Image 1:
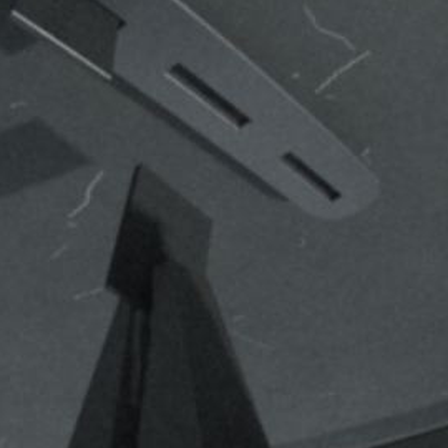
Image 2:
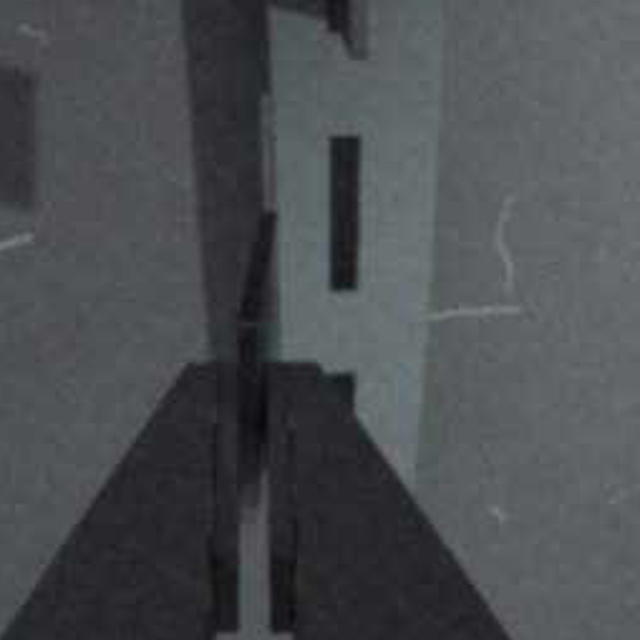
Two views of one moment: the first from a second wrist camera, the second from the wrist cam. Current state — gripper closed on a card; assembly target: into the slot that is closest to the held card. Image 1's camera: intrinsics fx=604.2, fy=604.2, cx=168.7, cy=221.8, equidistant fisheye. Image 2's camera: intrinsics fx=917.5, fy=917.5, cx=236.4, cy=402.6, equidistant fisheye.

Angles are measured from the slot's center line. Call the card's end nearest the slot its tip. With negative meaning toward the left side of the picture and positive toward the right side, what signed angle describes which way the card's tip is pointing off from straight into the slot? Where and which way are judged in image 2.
+4°
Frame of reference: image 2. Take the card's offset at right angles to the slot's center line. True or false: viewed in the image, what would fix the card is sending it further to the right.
True
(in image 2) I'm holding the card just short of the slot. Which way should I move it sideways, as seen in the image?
Right.
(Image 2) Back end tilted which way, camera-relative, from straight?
Toward the camera.
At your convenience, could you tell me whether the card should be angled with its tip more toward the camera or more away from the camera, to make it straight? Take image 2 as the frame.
Toward
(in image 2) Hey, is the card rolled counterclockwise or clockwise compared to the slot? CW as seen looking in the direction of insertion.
clockwise
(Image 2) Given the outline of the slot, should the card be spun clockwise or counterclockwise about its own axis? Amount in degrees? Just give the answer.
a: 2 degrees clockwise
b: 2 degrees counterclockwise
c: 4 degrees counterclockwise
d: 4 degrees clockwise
b
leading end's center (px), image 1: [175, 193]
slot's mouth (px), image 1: [210, 97]
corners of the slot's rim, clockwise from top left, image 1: [165, 73], [178, 63], [251, 121], [239, 129]
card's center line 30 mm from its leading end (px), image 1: [153, 307]
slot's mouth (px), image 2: [343, 217]
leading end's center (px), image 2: [269, 298]
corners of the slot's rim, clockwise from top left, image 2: [329, 137], [359, 136], [356, 291], [329, 291]
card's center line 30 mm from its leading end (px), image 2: [249, 421]
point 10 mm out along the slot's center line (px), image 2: [350, 247]
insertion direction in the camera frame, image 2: [0.01, -0.60, 0.80]
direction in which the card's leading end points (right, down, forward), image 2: [0.10, -0.52, 0.85]
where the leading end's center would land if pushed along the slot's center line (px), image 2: [266, 220]
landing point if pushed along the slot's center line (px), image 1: [176, 122]
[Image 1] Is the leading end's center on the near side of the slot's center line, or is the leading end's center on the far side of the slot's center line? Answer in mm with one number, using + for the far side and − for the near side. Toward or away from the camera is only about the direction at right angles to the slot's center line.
+8.3
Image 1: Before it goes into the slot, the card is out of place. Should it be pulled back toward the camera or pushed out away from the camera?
Pulled back
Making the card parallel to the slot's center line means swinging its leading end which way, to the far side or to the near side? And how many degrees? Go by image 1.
near side, 1 degree
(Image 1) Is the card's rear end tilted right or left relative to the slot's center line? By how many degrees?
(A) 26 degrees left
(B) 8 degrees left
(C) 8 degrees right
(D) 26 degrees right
B
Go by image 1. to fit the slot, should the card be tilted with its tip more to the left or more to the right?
left
